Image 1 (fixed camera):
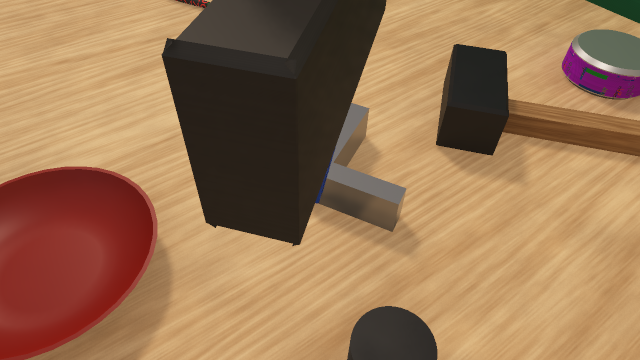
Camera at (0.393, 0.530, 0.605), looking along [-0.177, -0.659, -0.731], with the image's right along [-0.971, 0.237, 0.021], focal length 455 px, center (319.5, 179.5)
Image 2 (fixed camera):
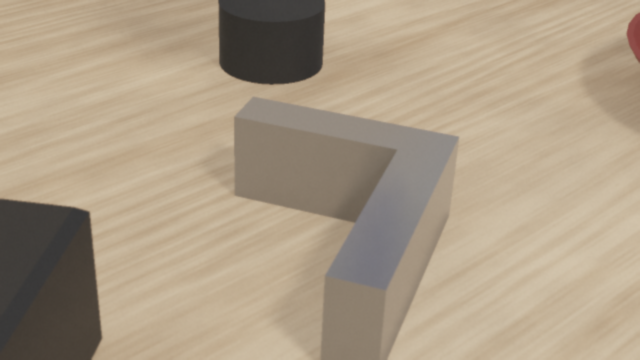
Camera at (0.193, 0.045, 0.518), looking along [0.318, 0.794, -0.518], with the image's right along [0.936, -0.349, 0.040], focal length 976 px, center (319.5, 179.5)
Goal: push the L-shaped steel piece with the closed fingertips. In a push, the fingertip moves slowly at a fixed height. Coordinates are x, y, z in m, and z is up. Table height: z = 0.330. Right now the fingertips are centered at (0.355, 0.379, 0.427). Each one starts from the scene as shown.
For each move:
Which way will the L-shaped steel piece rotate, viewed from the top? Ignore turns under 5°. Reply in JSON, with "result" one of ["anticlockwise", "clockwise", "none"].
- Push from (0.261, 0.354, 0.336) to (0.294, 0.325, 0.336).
{"result": "clockwise"}
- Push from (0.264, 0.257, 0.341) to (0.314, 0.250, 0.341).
{"result": "anticlockwise"}
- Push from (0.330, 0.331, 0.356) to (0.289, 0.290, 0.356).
{"result": "anticlockwise"}
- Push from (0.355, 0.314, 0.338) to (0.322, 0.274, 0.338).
{"result": "clockwise"}
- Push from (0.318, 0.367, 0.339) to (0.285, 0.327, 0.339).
{"result": "anticlockwise"}
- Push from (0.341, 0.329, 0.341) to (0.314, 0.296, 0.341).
{"result": "none"}
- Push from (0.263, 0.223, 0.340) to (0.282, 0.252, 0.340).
{"result": "none"}
